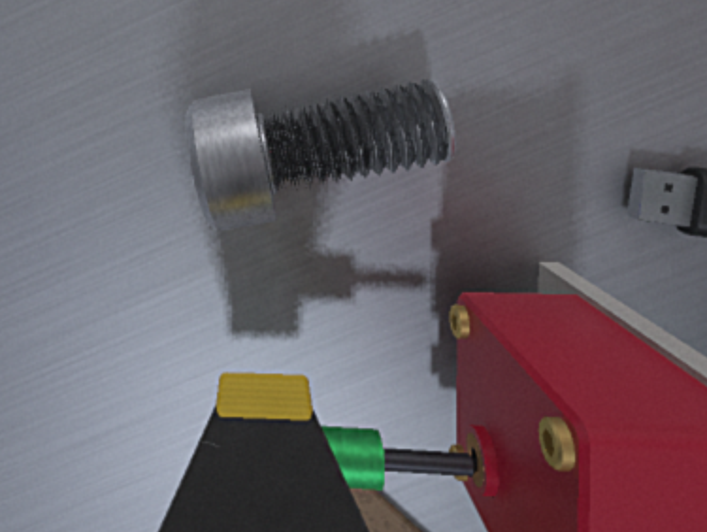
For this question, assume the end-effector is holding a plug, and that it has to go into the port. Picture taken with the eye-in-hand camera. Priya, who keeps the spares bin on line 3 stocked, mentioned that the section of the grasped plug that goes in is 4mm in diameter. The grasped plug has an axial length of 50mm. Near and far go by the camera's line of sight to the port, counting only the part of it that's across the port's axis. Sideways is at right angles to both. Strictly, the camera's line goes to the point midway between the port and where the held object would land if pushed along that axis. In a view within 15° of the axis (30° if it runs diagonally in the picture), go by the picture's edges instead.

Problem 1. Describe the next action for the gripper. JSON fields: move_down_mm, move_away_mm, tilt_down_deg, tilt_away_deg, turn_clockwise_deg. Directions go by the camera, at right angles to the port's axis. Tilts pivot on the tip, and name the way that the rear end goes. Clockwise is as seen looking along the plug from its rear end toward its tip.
{"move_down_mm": -0.9, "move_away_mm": 2.2, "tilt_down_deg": 1, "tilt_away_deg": 1, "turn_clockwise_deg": 0}
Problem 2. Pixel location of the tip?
(472, 465)
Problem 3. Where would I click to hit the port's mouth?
(474, 459)
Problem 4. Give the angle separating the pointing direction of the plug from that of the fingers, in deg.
90
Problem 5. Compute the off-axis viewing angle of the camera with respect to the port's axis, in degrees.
73
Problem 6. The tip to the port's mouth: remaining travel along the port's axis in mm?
1.2 mm
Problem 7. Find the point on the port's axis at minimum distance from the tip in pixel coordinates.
(468, 459)
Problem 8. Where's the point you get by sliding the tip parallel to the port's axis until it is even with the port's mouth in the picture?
(479, 465)
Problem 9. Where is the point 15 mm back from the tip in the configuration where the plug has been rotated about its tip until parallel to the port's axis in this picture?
(394, 461)
